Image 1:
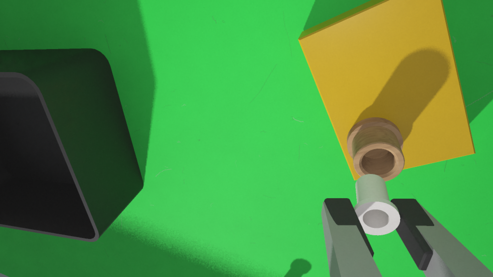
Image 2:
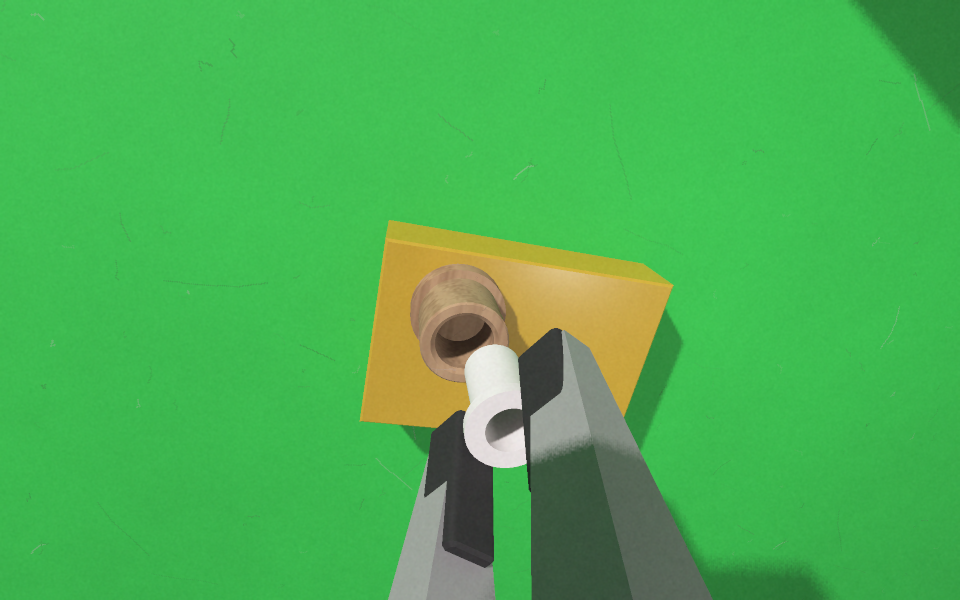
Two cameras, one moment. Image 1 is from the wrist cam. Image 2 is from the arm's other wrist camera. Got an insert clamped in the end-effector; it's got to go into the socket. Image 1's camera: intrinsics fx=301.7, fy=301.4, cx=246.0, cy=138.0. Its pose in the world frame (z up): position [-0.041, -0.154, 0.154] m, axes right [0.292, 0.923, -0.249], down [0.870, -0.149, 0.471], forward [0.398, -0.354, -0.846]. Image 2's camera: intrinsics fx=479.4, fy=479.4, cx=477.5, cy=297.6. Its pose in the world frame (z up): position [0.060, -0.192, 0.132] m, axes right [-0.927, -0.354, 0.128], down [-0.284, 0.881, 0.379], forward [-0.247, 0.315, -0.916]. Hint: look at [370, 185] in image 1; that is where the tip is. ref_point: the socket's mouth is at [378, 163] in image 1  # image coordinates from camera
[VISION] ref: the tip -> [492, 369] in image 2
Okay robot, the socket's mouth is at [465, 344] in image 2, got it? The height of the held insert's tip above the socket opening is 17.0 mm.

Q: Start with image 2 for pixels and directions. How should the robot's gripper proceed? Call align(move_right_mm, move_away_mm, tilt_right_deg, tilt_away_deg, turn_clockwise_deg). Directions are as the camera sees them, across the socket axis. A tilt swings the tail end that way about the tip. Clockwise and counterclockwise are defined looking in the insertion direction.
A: align(-4.0, 2.7, 0, 0, 0)
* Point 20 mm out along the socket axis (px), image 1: [385, 193]
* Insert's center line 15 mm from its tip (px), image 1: [374, 213]
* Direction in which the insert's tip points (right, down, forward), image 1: [0.25, -0.47, 0.85]
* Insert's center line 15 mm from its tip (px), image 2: [507, 420]
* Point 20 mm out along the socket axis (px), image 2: [476, 396]
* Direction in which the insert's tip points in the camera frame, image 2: [-0.13, -0.38, 0.92]
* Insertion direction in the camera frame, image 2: [-0.13, -0.38, 0.92]
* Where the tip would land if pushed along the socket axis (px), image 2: [480, 329]
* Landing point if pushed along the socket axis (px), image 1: [366, 161]
